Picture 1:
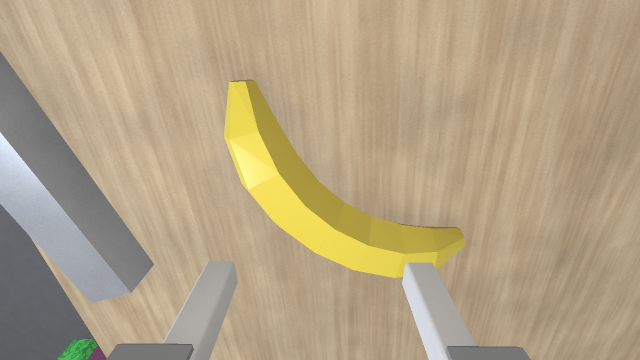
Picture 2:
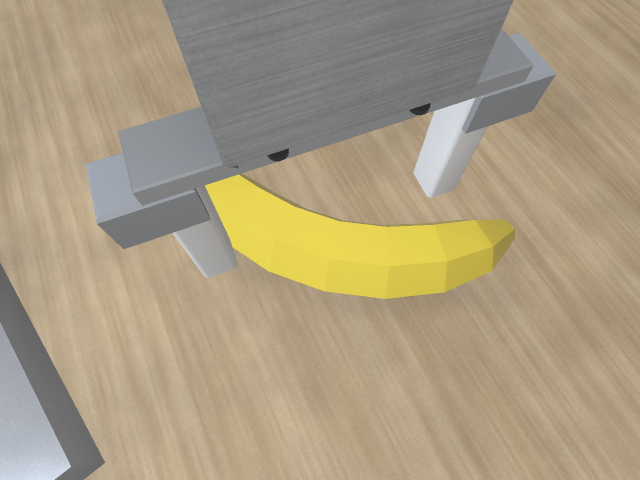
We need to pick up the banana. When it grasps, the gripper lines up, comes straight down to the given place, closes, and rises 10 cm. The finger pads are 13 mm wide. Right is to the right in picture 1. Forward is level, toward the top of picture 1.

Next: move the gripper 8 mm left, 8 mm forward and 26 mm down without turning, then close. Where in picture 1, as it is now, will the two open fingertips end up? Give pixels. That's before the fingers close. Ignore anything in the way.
[233, 222] and [376, 223]

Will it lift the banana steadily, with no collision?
No.

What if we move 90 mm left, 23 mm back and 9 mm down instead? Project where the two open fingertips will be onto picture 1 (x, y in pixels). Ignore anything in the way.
[64, 295] and [209, 296]

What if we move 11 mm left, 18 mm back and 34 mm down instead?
[237, 253] and [362, 254]

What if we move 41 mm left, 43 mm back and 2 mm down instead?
[166, 335] and [309, 336]

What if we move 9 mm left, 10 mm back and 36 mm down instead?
[241, 239] and [368, 240]

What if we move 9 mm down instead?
[242, 258] and [397, 259]

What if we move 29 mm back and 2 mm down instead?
[245, 316] and [394, 317]

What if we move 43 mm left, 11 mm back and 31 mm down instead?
[176, 246] and [306, 247]
